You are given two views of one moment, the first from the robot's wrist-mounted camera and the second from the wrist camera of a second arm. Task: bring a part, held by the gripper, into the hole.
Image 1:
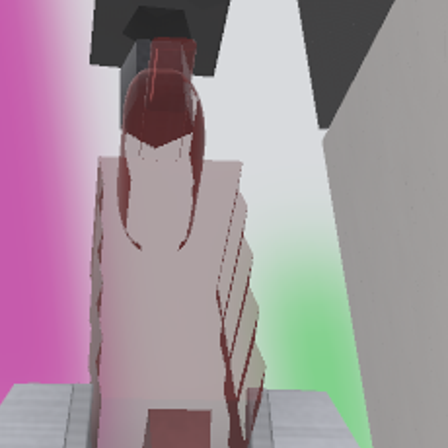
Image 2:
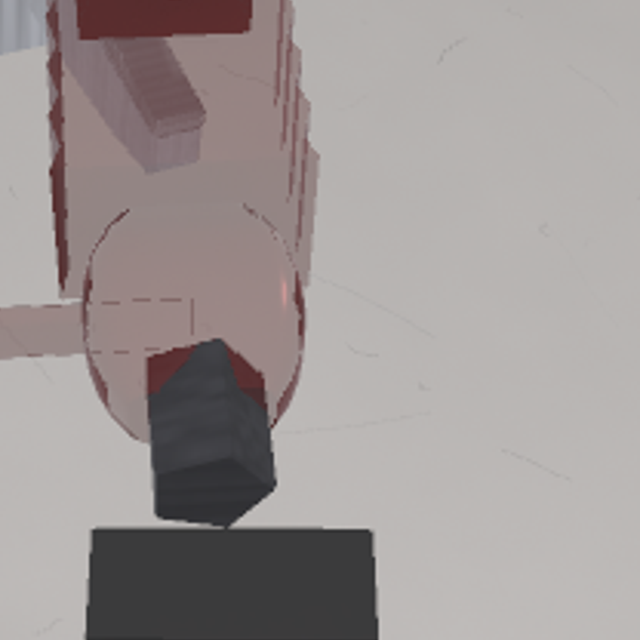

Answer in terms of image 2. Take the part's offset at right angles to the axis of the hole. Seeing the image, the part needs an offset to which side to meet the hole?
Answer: The right
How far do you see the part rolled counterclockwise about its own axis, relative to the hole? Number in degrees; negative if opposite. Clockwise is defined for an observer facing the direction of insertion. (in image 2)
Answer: 1
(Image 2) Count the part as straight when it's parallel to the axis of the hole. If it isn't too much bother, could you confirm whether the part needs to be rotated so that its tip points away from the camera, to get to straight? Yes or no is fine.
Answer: Yes
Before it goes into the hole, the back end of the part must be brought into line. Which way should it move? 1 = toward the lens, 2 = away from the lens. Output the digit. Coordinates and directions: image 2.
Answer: 1
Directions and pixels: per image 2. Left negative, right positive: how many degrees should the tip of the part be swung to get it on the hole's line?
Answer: -5°
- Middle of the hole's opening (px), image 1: (158, 29)
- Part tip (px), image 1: (155, 62)
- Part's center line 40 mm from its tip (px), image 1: (169, 397)
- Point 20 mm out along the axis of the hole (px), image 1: (149, 171)
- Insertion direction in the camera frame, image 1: [0.04, -0.73, 0.68]
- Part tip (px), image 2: (209, 494)
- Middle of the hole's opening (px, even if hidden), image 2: (231, 589)
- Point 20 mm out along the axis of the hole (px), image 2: (232, 314)
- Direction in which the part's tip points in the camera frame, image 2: [0.08, 0.78, -0.63]
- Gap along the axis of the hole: 6 mm
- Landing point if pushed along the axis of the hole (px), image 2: (208, 587)
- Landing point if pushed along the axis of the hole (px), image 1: (158, 20)
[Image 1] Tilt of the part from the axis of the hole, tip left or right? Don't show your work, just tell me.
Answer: Left
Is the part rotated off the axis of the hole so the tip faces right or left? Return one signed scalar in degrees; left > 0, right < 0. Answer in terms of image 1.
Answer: 4
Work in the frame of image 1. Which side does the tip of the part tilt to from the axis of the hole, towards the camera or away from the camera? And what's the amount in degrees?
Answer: Away, 5°
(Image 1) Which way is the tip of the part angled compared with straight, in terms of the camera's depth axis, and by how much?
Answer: Away from the camera, 5°
